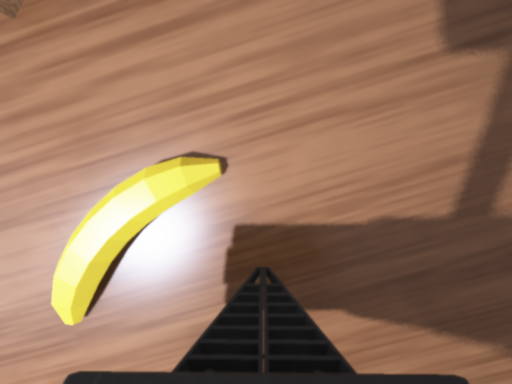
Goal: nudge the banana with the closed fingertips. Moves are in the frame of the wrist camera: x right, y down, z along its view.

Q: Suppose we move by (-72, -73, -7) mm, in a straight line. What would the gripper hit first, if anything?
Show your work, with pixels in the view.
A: Path of the gripper's tip: (262, 270) to (129, 140)
Height above the table: 11 mm to 11 mm
After 56 mm, a finger hits the banana at (184, 196).
Answer: The banana

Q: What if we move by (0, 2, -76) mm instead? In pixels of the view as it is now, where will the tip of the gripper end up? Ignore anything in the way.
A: (269, 350)

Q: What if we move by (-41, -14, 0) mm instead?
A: (191, 245)

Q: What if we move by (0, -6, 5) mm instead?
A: (262, 258)
